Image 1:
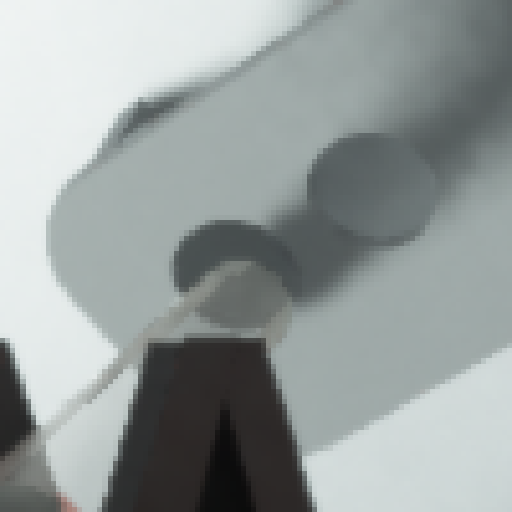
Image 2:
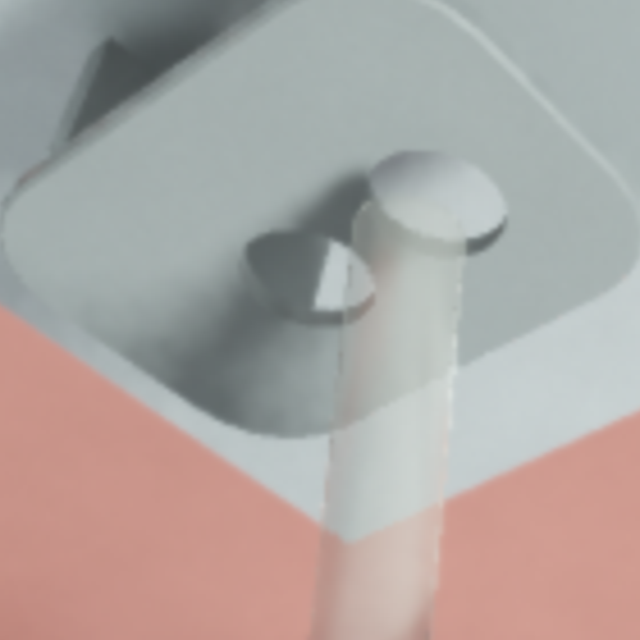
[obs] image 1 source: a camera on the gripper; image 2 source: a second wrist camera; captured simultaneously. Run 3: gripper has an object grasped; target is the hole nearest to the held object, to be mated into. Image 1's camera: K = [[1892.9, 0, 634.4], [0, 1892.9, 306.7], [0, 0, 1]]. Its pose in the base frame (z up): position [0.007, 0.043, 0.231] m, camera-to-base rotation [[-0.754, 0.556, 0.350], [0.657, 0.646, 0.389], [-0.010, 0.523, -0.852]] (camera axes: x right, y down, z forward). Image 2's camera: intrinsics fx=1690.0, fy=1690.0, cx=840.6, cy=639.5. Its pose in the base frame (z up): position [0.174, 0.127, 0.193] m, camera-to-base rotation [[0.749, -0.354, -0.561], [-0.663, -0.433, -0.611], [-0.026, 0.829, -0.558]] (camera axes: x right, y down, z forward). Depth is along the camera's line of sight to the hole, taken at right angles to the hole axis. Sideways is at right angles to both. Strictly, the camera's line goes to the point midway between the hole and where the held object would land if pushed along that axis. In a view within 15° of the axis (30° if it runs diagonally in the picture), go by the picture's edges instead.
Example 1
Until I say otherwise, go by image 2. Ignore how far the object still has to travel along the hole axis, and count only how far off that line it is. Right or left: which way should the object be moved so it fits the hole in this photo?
right
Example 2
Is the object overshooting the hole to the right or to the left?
left
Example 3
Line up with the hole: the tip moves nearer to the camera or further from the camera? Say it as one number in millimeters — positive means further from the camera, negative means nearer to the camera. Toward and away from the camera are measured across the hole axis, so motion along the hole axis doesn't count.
0.7
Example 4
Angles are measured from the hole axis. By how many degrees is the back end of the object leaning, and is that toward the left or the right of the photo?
7.0°, toward the right.
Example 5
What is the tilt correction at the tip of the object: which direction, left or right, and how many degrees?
Right, 7.0°
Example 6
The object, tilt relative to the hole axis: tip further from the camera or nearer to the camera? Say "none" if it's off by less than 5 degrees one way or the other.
nearer
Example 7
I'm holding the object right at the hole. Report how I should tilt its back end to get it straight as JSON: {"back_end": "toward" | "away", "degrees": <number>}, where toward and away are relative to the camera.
{"back_end": "toward", "degrees": 16.8}
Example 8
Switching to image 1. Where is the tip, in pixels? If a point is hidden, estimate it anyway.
[245, 306]
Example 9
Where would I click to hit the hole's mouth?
[236, 275]
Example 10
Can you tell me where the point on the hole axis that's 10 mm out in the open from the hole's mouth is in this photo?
[212, 338]
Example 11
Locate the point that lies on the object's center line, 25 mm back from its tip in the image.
[170, 387]
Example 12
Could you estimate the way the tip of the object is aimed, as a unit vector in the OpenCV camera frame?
[0.02, -0.23, 0.97]
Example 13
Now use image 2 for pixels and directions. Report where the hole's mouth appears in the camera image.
[435, 205]
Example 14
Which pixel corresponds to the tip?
[410, 220]
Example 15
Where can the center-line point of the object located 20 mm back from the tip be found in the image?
[387, 463]
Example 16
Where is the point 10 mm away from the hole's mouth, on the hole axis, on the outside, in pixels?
[414, 297]
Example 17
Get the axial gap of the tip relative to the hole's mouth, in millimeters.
3.0
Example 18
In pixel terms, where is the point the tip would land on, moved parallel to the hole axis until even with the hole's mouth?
[417, 193]
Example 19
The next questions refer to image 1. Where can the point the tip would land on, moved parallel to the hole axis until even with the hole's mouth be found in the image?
[251, 288]
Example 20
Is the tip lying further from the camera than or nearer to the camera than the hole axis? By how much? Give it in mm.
0.7 mm further
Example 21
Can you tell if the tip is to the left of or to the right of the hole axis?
right
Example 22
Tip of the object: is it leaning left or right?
Right.
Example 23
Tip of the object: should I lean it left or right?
Left.
